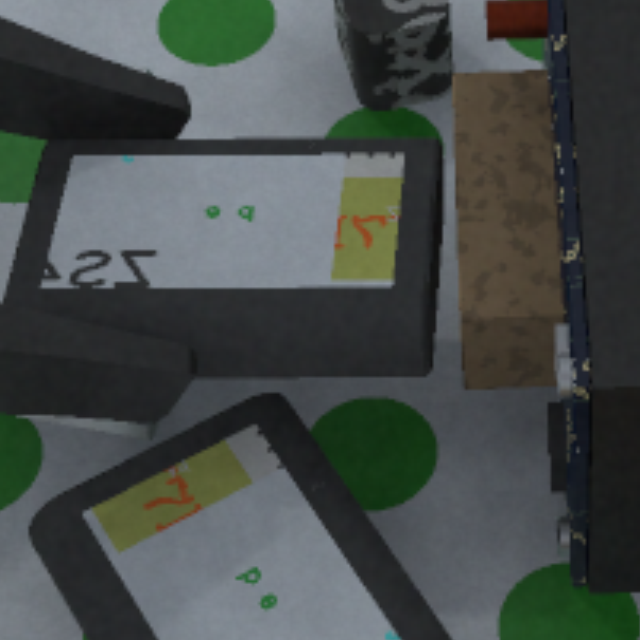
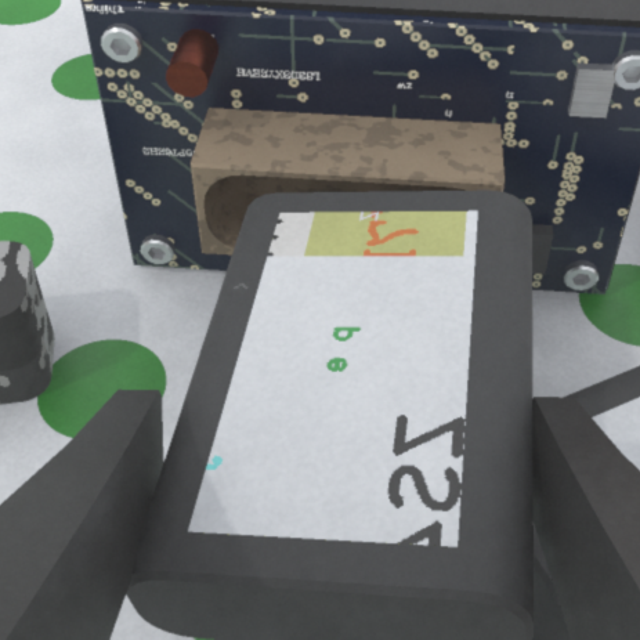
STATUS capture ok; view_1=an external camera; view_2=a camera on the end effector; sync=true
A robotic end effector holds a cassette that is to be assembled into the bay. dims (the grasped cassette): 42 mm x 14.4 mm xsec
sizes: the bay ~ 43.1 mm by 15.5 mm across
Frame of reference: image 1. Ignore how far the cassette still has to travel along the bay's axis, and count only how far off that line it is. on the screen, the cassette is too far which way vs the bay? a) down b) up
a

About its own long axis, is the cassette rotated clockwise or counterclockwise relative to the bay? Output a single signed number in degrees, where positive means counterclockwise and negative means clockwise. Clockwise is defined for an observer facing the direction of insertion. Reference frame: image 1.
8

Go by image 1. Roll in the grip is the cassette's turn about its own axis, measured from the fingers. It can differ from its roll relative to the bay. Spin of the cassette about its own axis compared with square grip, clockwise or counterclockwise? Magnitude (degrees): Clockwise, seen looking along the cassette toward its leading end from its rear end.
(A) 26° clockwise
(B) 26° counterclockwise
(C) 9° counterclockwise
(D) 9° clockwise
C

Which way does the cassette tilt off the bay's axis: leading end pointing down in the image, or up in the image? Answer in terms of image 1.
down

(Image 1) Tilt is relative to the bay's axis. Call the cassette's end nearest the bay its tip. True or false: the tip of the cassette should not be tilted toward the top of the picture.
False

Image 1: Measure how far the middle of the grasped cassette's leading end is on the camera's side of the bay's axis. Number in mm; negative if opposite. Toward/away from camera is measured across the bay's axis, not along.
5.6

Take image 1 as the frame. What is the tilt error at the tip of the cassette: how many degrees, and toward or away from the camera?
3° toward the camera

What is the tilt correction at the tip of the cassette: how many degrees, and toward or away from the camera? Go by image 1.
3° away from the camera
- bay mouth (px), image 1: (457,228)
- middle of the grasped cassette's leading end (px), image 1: (436,253)
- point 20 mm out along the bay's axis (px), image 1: (321,234)
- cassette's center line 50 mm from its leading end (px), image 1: (92,255)
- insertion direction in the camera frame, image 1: [1.00, -0.04, 0.07]
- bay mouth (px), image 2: (345,220)
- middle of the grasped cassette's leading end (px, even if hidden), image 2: (386,225)
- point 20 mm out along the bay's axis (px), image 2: (334,318)
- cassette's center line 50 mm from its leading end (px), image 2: (335,539)
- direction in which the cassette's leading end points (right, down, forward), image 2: [0.13, -0.68, 0.72]
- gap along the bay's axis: 3.2 mm
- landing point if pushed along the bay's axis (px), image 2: (387,211)
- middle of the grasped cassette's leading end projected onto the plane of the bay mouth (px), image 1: (458,253)

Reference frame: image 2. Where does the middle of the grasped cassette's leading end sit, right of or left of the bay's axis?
right

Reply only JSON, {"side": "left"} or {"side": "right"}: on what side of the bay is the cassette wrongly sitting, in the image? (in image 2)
{"side": "right"}
